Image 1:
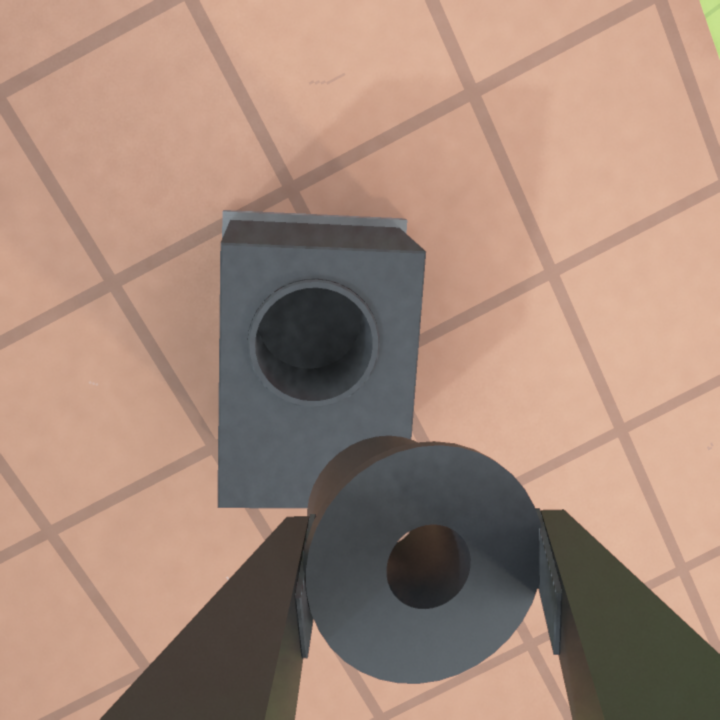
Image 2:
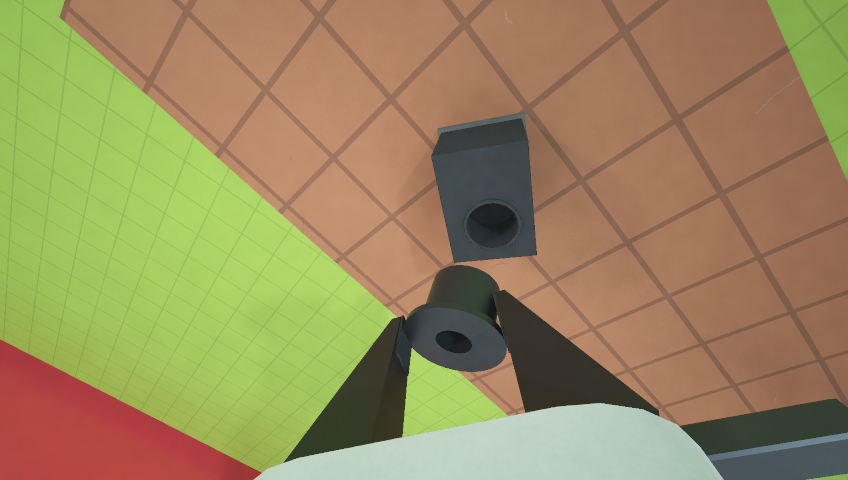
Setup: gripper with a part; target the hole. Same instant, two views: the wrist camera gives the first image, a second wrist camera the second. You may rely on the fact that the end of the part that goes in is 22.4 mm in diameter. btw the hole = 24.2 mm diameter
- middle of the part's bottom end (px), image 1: (383, 511)
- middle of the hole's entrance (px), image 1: (314, 345)
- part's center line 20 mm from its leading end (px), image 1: (427, 564)
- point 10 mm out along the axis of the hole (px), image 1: (316, 358)
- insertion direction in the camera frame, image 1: [-0.10, -0.28, 0.96]
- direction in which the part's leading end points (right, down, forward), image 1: [-0.24, -0.15, 0.96]
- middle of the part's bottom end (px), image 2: (465, 289)
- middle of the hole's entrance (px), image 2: (492, 226)
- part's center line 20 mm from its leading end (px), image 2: (453, 340)
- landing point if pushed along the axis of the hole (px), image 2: (472, 211)
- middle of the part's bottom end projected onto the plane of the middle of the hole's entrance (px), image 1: (349, 388)
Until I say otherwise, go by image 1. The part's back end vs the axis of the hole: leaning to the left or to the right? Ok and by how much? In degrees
right, 9.6°
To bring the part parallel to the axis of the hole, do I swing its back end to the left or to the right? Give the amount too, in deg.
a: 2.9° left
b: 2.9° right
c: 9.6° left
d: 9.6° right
c
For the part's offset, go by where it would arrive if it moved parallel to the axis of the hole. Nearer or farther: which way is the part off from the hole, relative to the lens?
Farther
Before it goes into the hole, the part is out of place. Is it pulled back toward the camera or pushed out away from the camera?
Pushed out
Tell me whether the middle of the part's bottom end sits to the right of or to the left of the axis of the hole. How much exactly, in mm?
right, 5.1 mm
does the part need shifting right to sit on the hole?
no
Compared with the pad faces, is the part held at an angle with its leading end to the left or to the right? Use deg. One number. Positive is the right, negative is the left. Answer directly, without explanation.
-17.5
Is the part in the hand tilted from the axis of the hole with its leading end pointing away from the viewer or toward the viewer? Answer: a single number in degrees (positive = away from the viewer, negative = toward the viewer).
5.0
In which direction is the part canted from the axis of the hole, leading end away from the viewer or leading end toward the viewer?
away
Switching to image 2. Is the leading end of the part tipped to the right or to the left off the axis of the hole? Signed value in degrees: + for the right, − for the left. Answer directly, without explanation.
6.7
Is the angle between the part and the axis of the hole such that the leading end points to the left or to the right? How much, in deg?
right, 6.7°
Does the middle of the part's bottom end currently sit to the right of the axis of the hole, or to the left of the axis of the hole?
left
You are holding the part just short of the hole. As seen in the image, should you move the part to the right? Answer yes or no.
Yes
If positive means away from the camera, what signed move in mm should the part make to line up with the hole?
+7.6 mm
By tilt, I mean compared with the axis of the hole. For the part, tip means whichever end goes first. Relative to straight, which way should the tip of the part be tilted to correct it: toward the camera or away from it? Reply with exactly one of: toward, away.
away
